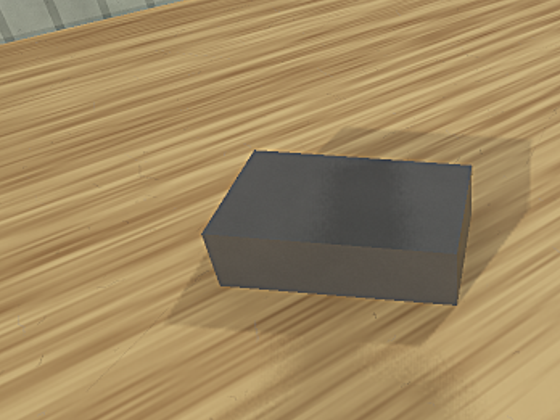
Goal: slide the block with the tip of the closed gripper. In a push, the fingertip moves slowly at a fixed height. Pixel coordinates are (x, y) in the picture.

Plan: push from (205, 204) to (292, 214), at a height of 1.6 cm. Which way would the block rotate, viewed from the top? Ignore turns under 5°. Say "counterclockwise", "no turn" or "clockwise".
no turn
